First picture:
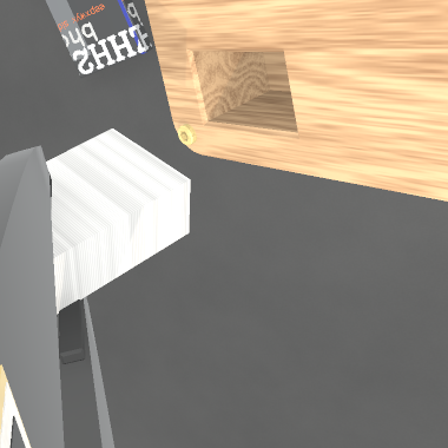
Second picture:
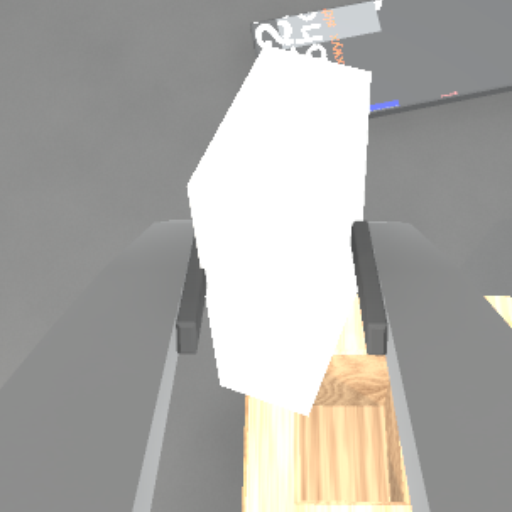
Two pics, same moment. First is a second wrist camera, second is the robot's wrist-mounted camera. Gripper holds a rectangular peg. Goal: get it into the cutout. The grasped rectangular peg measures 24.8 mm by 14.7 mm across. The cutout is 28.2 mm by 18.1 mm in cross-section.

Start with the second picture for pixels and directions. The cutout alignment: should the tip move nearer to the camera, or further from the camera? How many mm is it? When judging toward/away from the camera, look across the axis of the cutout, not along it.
nearer, 1.8 mm
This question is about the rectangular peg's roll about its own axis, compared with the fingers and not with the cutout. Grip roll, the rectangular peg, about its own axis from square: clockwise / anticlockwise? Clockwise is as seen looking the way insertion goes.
clockwise
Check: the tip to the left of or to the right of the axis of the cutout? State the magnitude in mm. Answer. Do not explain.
left, 10.8 mm
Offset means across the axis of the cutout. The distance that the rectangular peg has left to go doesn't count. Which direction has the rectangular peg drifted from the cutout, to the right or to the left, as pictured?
It has drifted to the left.
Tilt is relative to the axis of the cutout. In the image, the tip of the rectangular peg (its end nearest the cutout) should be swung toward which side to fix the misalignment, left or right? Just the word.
left
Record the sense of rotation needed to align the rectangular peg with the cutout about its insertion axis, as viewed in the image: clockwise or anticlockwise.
anticlockwise
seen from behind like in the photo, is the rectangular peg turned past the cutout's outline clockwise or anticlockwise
clockwise
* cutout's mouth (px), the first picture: (239, 91)
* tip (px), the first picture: (149, 179)
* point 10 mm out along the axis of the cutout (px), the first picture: (207, 106)
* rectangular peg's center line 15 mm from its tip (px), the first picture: (96, 209)
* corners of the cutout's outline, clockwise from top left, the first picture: (189, 52), (280, 53), (294, 134), (204, 122)
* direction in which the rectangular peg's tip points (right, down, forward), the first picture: [0.82, -0.41, 0.40]
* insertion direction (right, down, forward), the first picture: [0.82, -0.39, 0.41]
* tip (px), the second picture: (292, 334)
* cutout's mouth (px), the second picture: (349, 422)
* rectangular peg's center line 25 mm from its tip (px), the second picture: (288, 249)
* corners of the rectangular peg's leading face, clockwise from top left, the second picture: (277, 260), (359, 285), (308, 416), (220, 385)
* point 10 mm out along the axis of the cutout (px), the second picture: (352, 398)
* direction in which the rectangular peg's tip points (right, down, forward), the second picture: [0.04, 0.63, 0.77]
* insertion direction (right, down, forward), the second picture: [0.01, 0.63, 0.77]
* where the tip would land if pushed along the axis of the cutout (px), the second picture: (290, 407)
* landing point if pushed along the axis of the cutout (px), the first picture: (239, 133)
